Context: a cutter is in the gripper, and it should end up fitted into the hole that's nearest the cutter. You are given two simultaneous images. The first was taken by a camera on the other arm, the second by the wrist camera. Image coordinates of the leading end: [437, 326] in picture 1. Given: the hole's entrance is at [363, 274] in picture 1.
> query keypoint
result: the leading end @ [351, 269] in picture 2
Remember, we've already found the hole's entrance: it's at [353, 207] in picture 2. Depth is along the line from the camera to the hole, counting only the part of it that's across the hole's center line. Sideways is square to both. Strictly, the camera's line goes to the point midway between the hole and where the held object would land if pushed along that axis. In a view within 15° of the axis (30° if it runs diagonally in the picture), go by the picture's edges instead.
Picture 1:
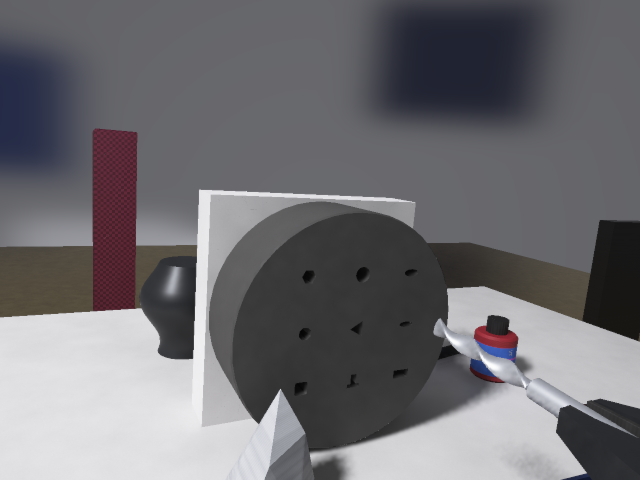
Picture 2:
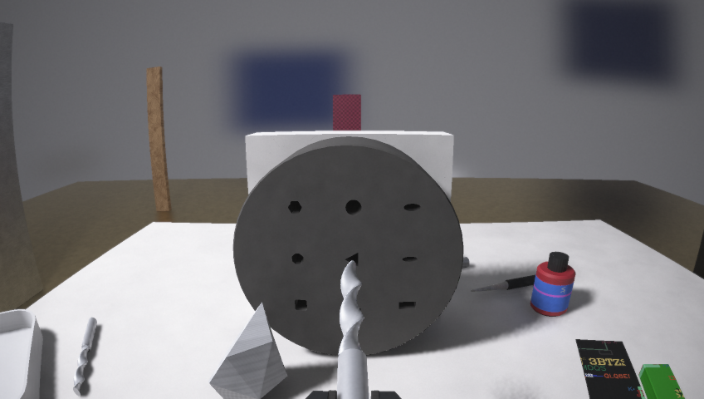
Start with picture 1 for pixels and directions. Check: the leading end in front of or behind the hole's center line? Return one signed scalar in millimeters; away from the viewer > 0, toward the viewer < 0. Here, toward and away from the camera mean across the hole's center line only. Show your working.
Picture 1: leading end at [437, 326], hole at [363, 274]
Picture 2: leading end at [351, 269], hole at [353, 207]
Let g be the gap along the axis, d the offset away from picture 1's camera, and s the offset downward in picture 1
s ≈ 6.7 mm
In picture 1 it looks 40.3 mm out along the axis: 0.56 g + 0.83 d - 0.02 s = 40.3
In picture 2 it looks 0.5 mm across the axis (right is positive): 0.93 d - 0.36 s = 0.5
Solving: g = 67.6 mm, d = 3.1 mm
Answer: 3.1
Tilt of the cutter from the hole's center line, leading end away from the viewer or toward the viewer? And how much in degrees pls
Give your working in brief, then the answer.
Leading end at [437, 326]
50 mm back along its center line: [528, 384]
If it were straight, that would be at [528, 374]
The difference has a component of 5.2 px away from the viewer
At about 1.78 px/mm, that's 5.2 / 1.78 = 2.9 mm
Its tail end leans asin(2.9 / 50) = 3° that way, so its leading end points toward the viewer
Answer: Toward, 3°
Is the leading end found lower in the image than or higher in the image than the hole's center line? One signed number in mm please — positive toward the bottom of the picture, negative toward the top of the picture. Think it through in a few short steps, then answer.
Leading end at [437, 326], hole at [363, 274]
Gap along the axis ≈ 67.1 mm
Pushed straight in, it lands at [362, 287]
Its miss has a component of 11.6 px toward the bottom of the picture
Scale that way ≈ 1.74 px/mm
Offset = 11.6 / 1.74 = 6.7 mm
Answer: 6.7
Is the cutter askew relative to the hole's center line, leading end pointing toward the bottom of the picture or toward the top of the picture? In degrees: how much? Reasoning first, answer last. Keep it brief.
Leading end at [437, 326]
50 mm back along its center line: [528, 384]
If it were straight, that would be at [528, 374]
The difference has a component of 9.3 px toward the bottom of the picture
At about 2.78 px/mm, that's 9.3 / 2.78 = 3.3 mm
Its tail end leans asin(3.3 / 50) = 4° that way, so its leading end points toward the top of the picture
Answer: Up, 4°
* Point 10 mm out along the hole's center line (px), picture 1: [372, 279]
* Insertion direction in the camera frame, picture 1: [-0.43, -0.18, 0.88]
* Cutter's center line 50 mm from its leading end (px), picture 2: [352, 352]
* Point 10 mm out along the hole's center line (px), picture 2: [353, 212]
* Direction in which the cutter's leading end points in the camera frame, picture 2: [-0.03, -0.32, 0.95]
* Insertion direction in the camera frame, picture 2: [0.00, -0.24, 0.97]
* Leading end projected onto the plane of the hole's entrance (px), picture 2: [353, 219]
